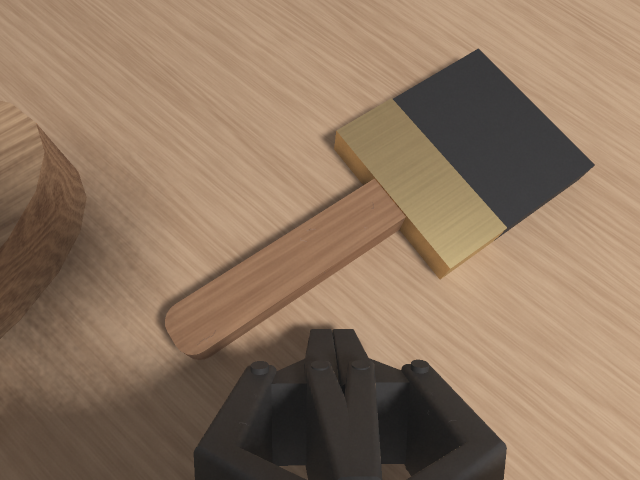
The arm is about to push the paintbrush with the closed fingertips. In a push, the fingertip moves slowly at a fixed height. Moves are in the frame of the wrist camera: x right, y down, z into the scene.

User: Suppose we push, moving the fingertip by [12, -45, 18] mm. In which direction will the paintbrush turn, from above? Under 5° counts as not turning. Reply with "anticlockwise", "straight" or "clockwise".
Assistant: clockwise
